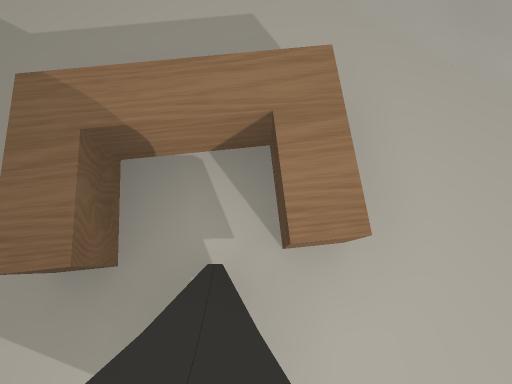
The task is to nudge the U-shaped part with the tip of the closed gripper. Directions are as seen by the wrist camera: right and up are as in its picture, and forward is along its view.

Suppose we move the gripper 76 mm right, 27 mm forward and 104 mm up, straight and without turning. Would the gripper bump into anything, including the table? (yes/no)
yes
